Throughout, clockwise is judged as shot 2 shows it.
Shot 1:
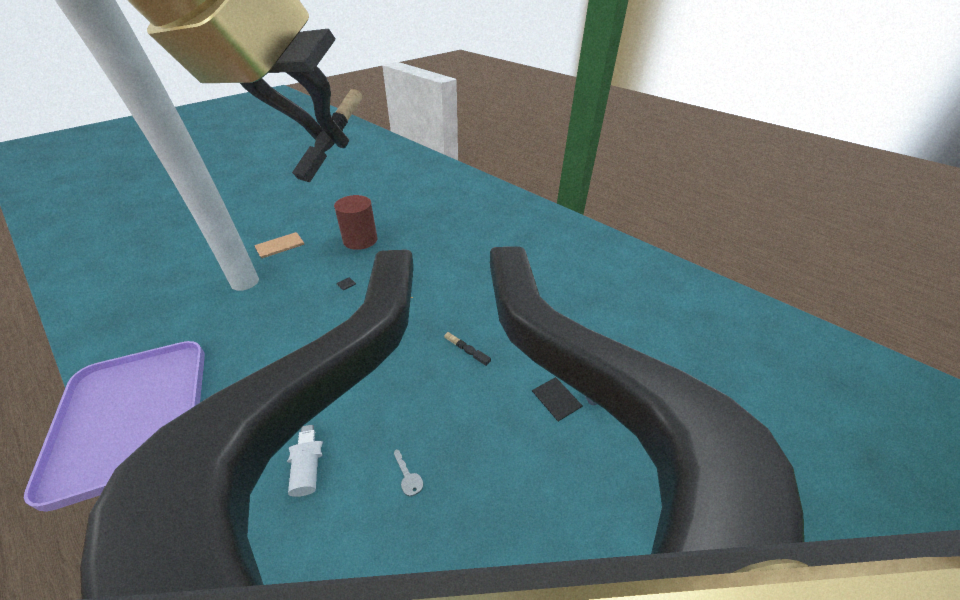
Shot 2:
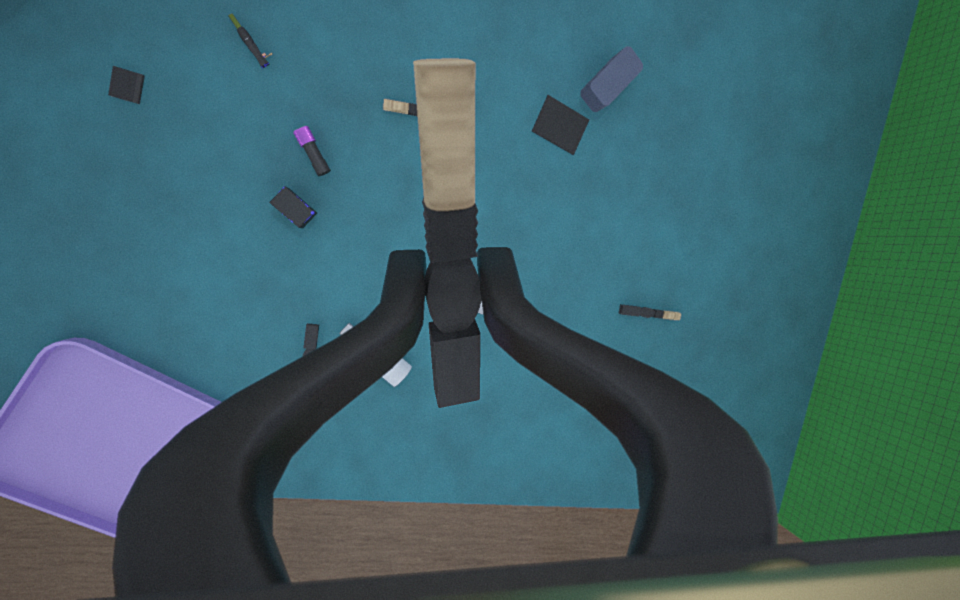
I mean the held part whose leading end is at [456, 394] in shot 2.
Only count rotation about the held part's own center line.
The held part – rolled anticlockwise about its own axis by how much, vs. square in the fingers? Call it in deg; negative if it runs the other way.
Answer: 10
